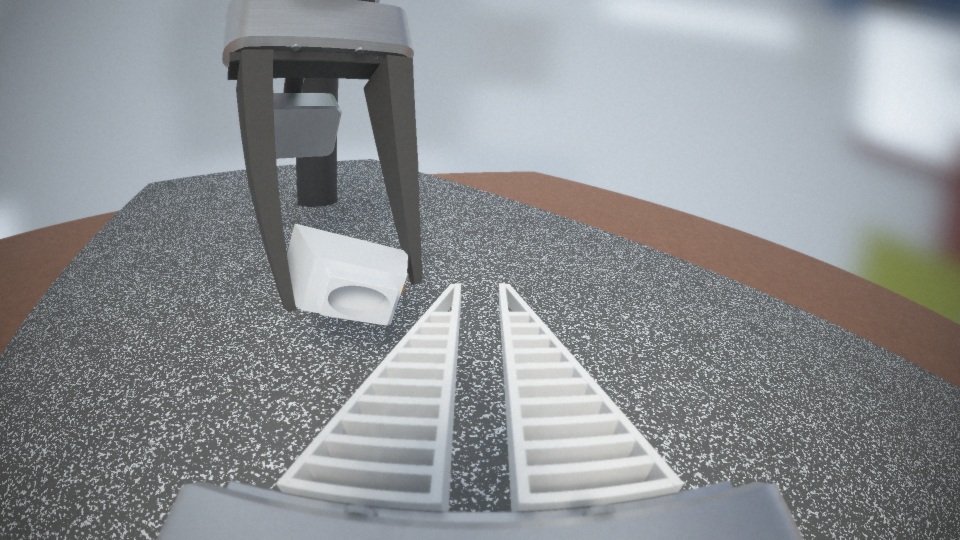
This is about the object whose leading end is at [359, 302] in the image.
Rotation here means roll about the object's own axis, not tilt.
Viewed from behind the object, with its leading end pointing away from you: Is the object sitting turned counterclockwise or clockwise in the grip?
Counterclockwise

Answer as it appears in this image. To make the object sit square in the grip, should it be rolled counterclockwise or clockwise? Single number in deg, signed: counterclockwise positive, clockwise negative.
19.2

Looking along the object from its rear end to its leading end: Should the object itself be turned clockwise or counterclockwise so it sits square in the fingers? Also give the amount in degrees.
Clockwise, 19.2°
